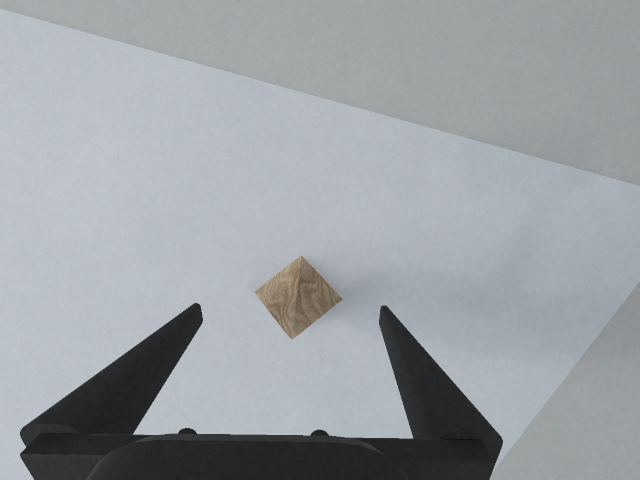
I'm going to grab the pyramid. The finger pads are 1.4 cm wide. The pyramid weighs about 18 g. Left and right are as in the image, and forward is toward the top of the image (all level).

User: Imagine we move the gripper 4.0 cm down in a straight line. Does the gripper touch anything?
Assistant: Yes.
